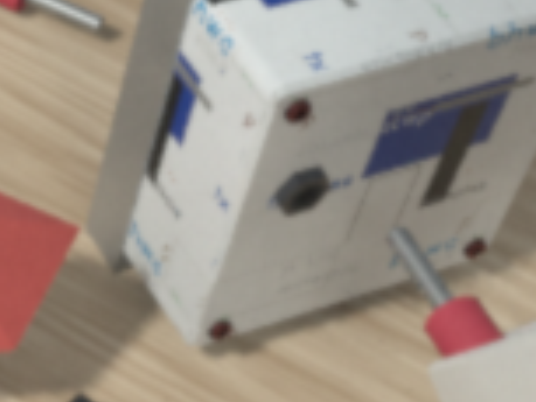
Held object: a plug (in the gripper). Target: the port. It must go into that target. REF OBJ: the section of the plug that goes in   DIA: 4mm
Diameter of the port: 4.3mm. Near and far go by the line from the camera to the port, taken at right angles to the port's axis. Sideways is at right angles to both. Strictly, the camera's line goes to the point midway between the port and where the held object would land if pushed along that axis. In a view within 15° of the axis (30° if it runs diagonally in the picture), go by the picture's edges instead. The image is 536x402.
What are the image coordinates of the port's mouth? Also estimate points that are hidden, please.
(307, 197)
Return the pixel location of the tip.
(394, 232)
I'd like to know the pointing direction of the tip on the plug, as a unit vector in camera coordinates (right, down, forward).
[-0.32, -0.72, 0.62]
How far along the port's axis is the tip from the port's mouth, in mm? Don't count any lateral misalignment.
11.7 mm
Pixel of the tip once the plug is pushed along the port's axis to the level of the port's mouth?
(355, 182)
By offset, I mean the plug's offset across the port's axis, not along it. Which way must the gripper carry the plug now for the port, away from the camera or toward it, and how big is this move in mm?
Toward the camera, 5.9 mm.
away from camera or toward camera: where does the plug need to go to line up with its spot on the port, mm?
toward camera, 5.9 mm
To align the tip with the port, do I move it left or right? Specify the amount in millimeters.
7.7 mm left
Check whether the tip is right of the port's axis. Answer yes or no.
Yes
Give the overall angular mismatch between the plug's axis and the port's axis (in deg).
4.2
